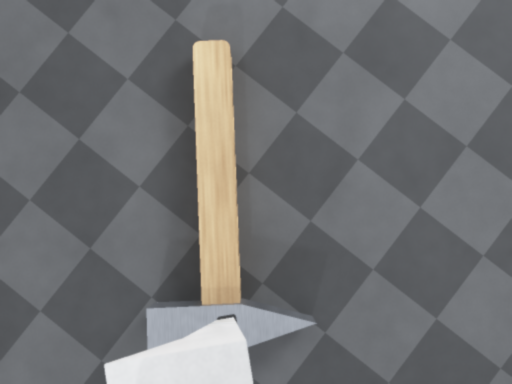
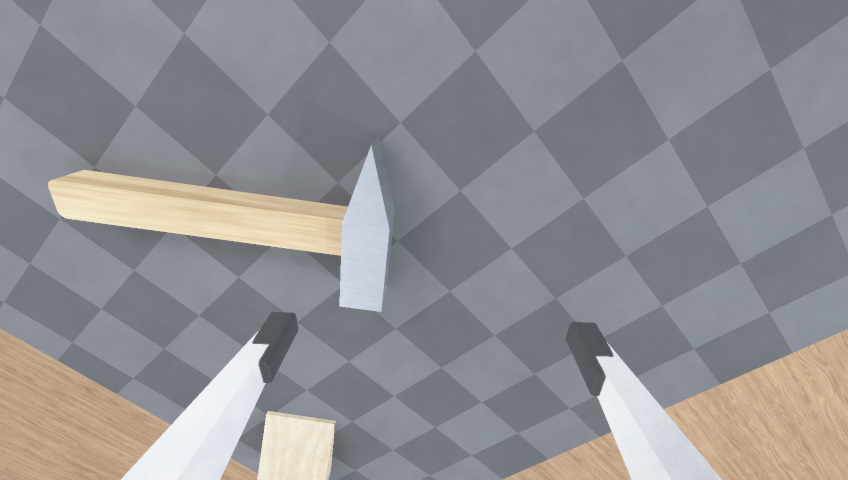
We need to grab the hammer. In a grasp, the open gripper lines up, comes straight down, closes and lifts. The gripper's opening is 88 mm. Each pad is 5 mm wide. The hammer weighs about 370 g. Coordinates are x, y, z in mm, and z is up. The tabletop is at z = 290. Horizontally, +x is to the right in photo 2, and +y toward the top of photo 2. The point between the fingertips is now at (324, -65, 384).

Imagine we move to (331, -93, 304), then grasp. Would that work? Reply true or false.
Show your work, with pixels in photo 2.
Open fingertips: (367, 266) and (524, 271)
Their height above the table: 14 mm
Way in: a finger hits the hammer at (349, 270).
Answer: false
